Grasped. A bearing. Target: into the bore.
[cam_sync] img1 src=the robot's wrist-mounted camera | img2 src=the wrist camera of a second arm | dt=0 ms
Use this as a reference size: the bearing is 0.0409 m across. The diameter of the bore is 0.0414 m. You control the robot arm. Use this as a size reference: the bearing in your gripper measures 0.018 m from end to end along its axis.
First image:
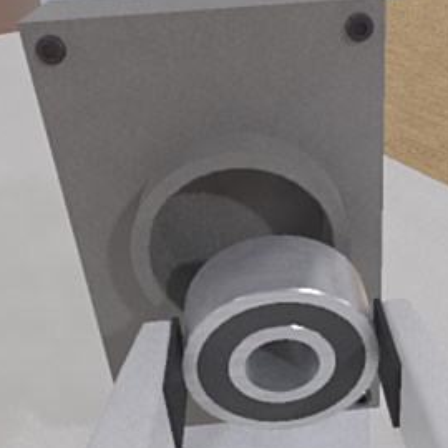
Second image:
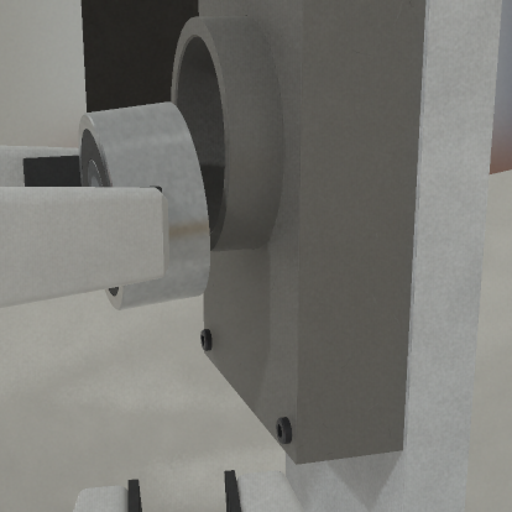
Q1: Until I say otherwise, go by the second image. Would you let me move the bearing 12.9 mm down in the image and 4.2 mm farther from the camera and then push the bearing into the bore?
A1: No. That move goes the wrong way. Tilt the bearing's back end 5 degrees up in the image, pivoting on its leading end. Move the bearing 12.9 mm up in the image and 4.2 mm farther from the camera. Then slide it straight in.
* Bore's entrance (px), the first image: (242, 254)
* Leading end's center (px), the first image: (276, 308)
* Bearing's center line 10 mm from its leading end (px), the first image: (279, 339)
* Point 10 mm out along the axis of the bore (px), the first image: (242, 279)
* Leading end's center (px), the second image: (181, 200)
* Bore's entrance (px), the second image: (197, 137)
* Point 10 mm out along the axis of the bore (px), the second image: (151, 139)
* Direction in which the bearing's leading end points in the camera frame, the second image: [0.95, -0.19, 0.24]
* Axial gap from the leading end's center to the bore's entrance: 5.3 mm
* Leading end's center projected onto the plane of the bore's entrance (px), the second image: (206, 198)
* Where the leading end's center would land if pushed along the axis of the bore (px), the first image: (274, 295)
